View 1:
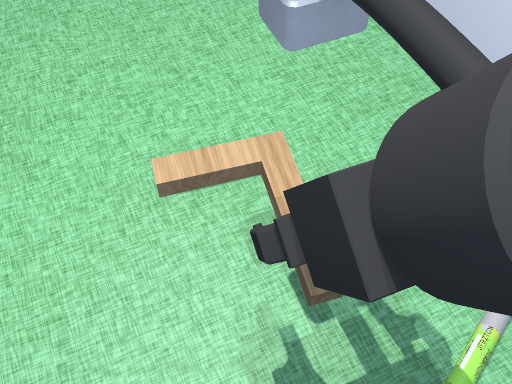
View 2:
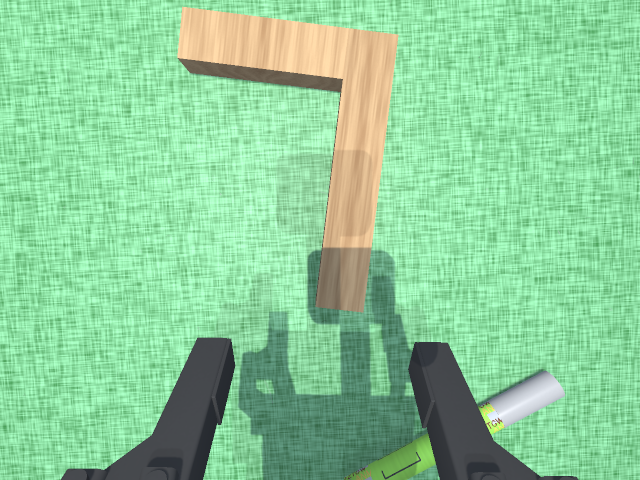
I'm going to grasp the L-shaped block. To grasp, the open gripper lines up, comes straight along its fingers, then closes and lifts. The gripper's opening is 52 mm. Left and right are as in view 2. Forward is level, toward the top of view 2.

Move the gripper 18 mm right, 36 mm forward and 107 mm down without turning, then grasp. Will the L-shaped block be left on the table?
No

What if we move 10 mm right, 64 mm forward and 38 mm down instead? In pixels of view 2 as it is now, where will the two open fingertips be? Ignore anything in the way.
(279, 155) and (412, 158)

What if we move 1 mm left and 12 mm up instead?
(219, 369) and (420, 373)

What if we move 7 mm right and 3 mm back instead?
(256, 363) and (433, 366)
